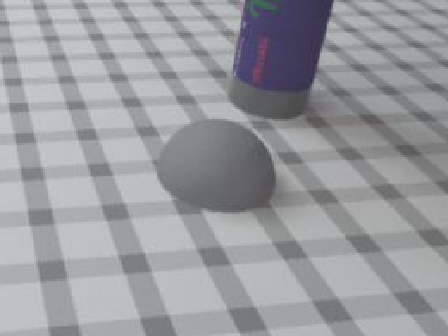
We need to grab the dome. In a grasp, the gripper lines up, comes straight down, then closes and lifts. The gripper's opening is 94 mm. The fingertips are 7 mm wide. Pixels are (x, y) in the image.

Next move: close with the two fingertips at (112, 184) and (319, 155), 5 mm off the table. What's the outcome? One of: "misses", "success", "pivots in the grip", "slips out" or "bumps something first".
success
